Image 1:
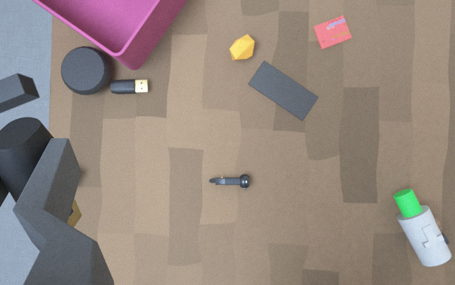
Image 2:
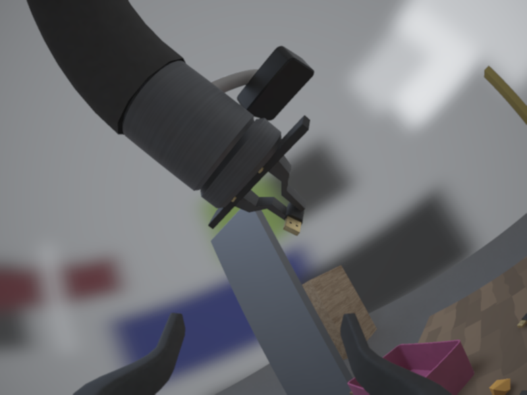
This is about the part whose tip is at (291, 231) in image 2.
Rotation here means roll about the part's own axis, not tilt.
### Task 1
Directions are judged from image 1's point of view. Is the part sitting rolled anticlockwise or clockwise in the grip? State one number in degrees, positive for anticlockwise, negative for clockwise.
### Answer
-15
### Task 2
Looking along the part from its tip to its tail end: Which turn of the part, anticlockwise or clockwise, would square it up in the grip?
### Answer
clockwise
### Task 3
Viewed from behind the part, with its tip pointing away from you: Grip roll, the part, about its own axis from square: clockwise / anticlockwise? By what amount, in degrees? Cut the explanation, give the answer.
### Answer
clockwise, 15°
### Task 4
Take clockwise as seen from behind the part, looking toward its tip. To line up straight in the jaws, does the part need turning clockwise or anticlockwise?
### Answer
anticlockwise
